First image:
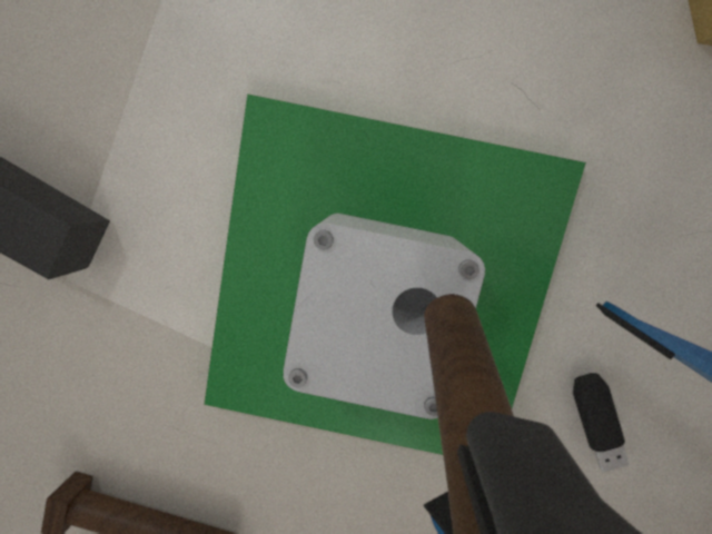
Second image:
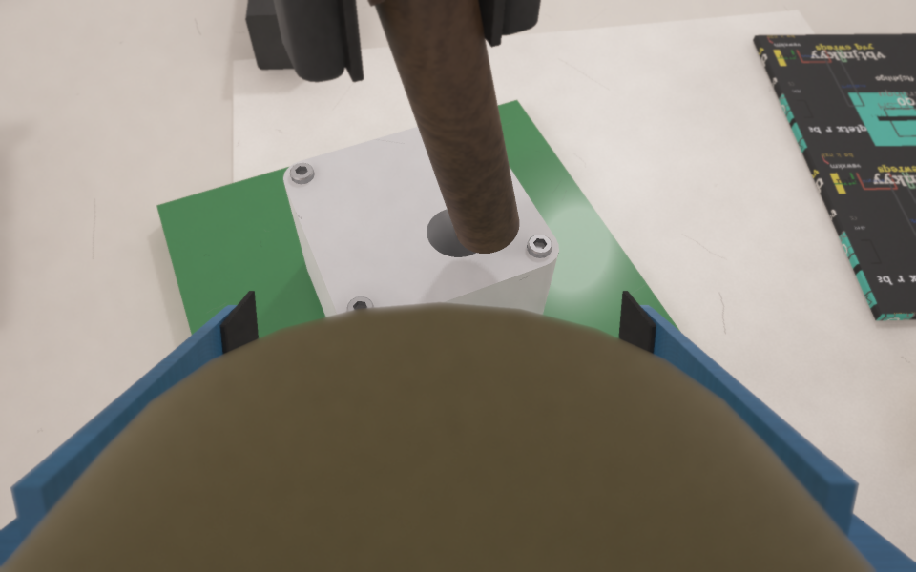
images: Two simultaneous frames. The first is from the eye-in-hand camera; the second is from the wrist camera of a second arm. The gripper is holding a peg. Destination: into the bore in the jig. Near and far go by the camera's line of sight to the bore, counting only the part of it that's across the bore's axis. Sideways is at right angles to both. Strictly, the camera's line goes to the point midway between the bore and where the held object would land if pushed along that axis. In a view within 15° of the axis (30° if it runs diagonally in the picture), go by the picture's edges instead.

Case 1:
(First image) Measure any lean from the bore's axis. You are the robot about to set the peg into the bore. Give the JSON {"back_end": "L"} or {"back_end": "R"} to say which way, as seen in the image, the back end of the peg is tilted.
{"back_end": "L"}

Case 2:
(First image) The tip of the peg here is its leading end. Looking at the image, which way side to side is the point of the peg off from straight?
Right

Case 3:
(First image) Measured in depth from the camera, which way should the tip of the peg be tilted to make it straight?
Away from the camera

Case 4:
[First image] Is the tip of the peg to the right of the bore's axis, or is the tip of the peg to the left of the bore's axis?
right

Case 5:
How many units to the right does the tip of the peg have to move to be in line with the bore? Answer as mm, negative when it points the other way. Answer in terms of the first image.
-9
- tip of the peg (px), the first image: [450, 316]
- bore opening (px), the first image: [416, 311]
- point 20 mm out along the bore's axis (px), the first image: [422, 332]
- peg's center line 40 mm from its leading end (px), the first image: [473, 411]
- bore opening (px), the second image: [457, 231]
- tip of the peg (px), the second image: [487, 225]
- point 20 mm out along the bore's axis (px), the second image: [460, 180]
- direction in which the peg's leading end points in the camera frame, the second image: [0.18, 0.44, 0.88]
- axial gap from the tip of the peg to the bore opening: 11 mm
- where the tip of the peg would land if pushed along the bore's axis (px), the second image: [484, 252]
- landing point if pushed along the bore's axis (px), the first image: [444, 306]
